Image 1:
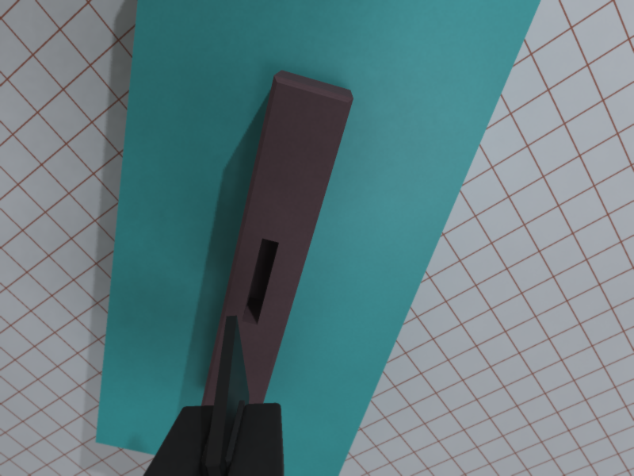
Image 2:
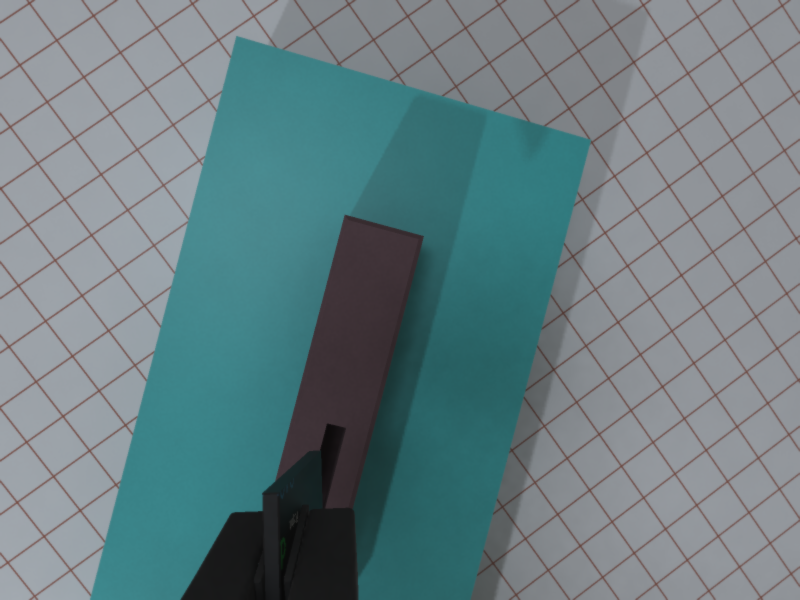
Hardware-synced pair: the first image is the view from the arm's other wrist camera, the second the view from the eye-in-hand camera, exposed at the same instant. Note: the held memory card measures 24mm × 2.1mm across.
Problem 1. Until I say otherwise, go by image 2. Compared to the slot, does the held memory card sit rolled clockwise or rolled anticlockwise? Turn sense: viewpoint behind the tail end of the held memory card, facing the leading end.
Anticlockwise
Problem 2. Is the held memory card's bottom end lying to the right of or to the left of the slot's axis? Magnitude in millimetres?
Right, 0.3 mm
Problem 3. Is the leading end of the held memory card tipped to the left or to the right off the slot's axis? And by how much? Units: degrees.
Right, 7 degrees
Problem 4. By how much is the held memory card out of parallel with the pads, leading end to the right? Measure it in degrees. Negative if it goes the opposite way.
2
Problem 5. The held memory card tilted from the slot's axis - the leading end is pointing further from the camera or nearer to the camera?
Further
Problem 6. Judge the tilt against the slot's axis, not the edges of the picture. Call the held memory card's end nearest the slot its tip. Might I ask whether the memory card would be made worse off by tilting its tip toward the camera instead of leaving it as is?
No
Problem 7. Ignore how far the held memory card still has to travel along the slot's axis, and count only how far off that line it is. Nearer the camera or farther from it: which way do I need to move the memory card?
Farther from it.
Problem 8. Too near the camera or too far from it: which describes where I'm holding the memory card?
Too near the camera.
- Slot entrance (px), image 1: (259, 283)
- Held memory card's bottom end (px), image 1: (238, 357)
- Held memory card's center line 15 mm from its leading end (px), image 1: (232, 417)
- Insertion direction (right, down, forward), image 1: [0.03, -0.41, 0.91]
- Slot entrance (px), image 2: (321, 482)
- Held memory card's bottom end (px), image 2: (317, 520)
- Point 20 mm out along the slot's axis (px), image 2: (315, 518)
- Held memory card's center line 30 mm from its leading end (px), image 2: (276, 589)
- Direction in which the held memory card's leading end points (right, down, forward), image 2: [0.03, 0.10, 0.99]
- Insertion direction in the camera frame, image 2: [-0.08, -0.02, 1.00]
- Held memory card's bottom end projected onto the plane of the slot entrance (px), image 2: (325, 470)
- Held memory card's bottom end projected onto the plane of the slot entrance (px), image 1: (257, 292)
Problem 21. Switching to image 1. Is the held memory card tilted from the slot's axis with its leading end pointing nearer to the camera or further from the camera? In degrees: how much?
Nearer, 5 degrees
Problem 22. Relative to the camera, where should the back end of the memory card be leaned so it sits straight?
Toward the camera
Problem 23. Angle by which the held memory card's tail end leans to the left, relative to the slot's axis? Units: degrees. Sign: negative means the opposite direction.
-8
